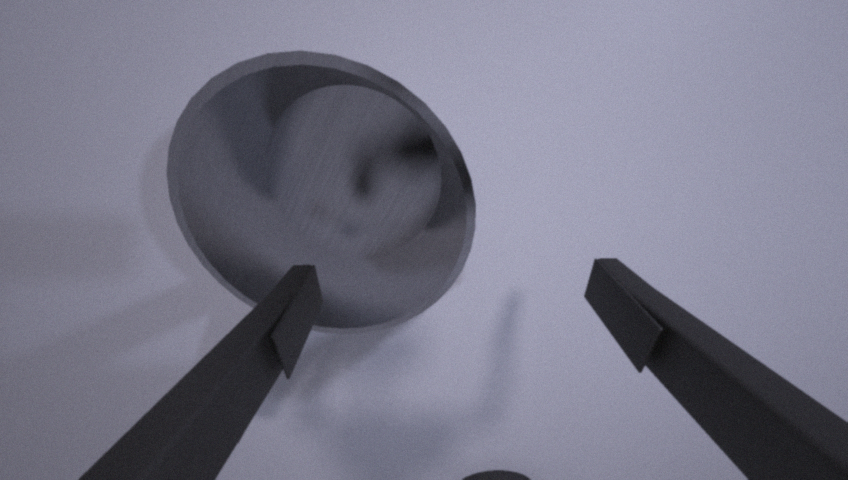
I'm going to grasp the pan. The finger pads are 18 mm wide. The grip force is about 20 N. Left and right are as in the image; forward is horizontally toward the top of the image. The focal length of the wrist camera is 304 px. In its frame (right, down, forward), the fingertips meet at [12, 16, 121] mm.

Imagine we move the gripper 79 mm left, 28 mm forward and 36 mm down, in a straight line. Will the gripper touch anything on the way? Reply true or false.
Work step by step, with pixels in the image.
Path of the gripper's tip: [453, 280] to [277, 184]
Height above the table: 62 mm to 26 mm
After 39 mm, a finger hits the pan at [226, 262].
Answer: true
